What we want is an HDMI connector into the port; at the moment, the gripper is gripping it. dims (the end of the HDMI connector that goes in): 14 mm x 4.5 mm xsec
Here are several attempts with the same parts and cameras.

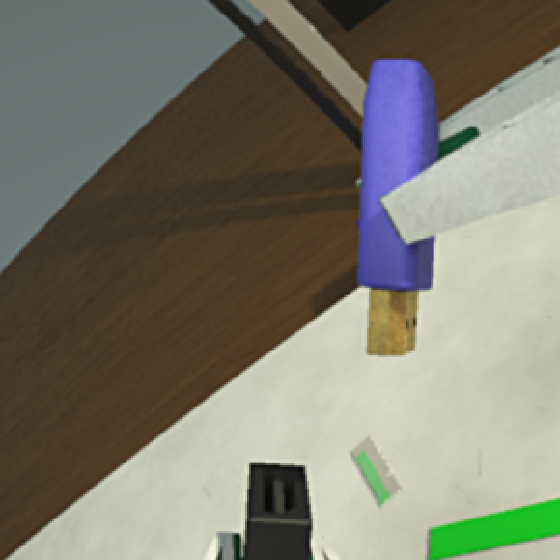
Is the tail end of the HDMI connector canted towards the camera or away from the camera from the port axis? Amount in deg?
away, 11°

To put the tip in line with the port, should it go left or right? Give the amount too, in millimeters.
left, 14 mm

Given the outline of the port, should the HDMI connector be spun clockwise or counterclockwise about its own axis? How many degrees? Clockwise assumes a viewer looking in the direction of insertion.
counterclockwise, 22°

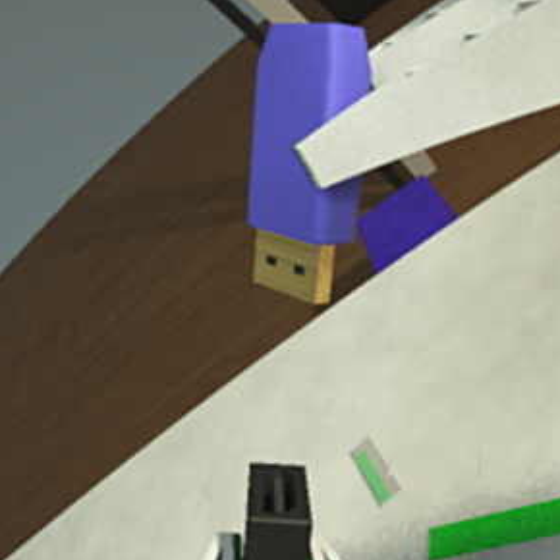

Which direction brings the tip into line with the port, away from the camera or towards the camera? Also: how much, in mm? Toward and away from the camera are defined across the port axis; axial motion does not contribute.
towards, 11 mm

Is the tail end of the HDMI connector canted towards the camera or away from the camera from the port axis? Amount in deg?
towards, 2°

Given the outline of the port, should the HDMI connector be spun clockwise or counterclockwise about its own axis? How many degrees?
clockwise, 38°

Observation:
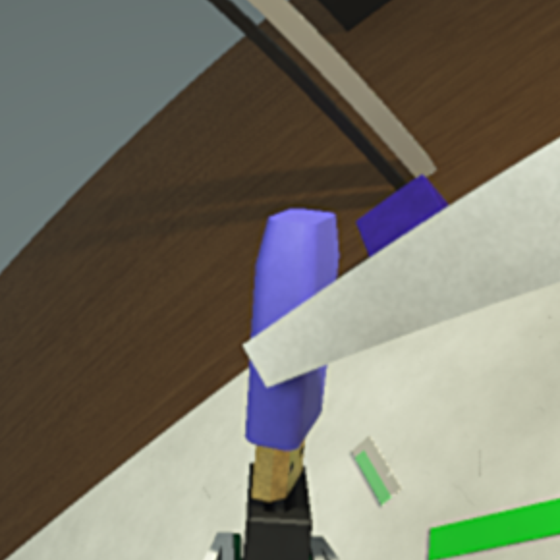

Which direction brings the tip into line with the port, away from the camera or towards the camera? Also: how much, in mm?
0 mm

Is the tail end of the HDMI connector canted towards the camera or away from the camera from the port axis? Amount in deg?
0°

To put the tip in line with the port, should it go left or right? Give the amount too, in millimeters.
0 mm

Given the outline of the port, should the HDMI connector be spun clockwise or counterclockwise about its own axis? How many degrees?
counterclockwise, 17°

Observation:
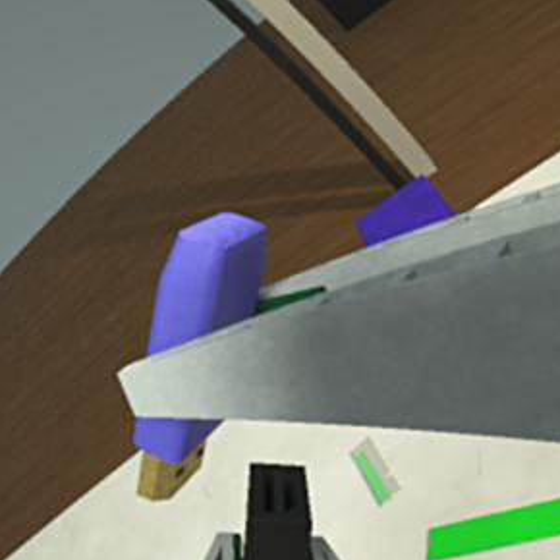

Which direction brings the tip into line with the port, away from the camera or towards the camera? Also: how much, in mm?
0 mm

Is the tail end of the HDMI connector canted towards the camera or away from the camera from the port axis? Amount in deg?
towards, 10°

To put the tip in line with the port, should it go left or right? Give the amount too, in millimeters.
right, 16 mm

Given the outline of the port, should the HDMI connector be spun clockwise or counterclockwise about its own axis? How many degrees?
counterclockwise, 24°

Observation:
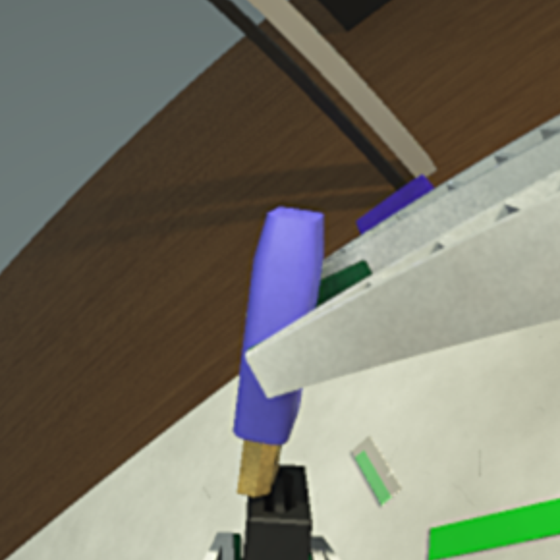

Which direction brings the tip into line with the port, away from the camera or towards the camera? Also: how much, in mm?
towards, 1 mm

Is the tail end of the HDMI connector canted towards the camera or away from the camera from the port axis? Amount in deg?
away, 2°

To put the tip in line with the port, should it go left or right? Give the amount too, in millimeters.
right, 3 mm

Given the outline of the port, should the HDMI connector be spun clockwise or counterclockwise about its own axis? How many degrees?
counterclockwise, 10°

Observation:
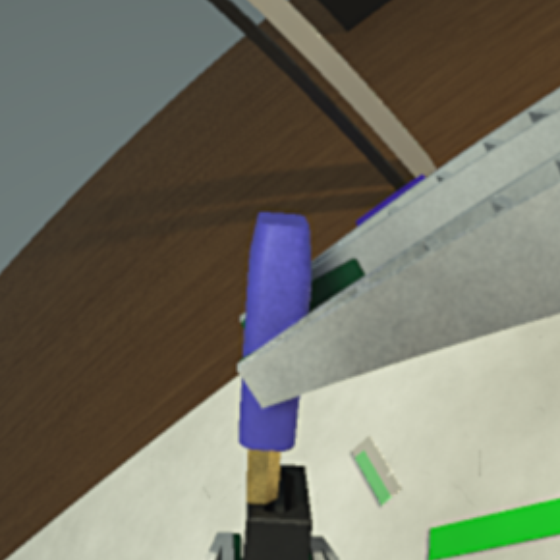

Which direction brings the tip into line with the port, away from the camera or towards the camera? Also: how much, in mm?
towards, 1 mm

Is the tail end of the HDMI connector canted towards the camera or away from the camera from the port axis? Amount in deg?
away, 1°

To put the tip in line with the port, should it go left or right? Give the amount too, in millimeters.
right, 3 mm

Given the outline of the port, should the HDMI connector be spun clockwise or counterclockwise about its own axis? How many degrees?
0°

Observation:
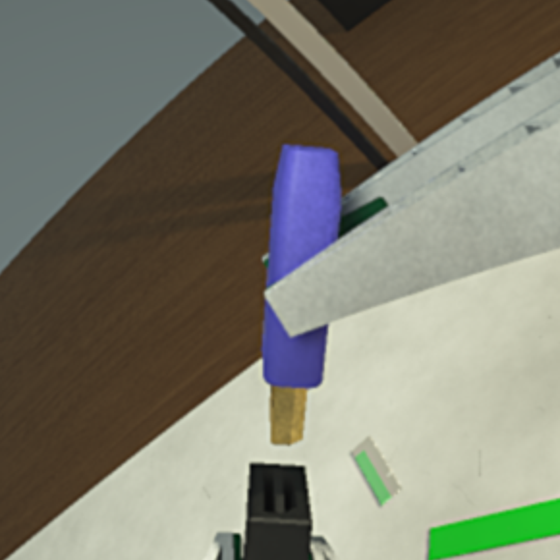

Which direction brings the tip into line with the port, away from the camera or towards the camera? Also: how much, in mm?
0 mm

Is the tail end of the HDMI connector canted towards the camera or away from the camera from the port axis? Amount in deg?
0°

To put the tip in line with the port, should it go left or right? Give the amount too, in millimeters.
0 mm

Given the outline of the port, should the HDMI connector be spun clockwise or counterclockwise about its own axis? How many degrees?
0°

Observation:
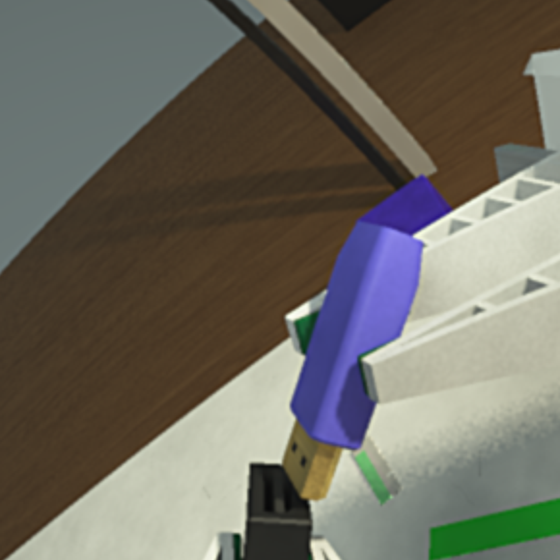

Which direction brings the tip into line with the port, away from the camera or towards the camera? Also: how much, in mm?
towards, 1 mm

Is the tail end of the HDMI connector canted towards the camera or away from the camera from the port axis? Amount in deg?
away, 9°

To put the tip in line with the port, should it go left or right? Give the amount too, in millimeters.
left, 4 mm

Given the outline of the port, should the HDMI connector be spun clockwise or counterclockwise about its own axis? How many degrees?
clockwise, 9°
